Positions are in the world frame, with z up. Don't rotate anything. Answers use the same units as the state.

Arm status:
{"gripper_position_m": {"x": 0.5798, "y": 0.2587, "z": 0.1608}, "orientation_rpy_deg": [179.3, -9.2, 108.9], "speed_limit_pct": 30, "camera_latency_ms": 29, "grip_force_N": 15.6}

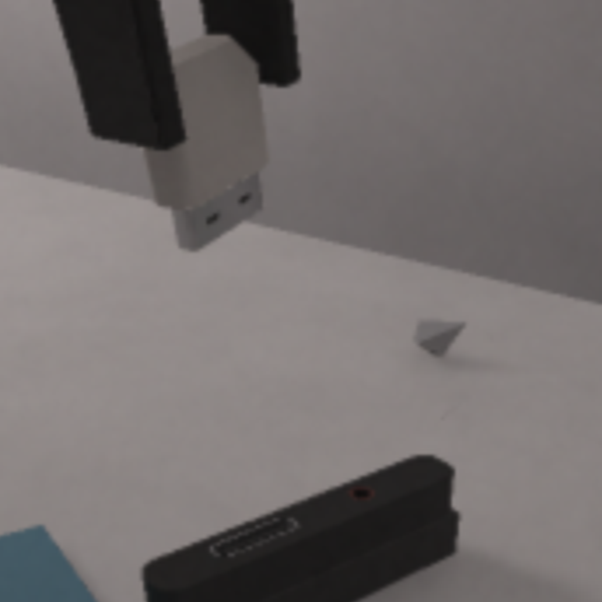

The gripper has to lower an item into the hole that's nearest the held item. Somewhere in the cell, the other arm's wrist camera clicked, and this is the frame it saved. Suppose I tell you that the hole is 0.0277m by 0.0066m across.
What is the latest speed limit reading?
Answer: 30%
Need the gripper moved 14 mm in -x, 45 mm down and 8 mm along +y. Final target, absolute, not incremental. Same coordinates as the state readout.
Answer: {"x": 0.5658, "y": 0.2667, "z": 0.1158}
